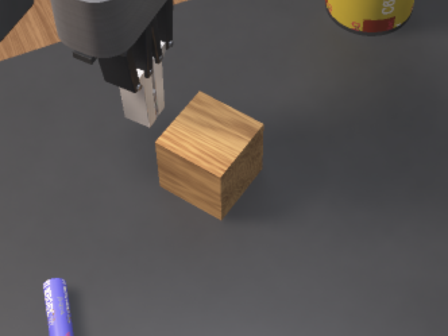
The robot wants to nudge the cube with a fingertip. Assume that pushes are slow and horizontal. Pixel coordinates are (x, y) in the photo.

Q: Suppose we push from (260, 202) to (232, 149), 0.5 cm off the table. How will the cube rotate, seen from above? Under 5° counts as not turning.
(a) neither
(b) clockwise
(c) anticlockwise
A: c
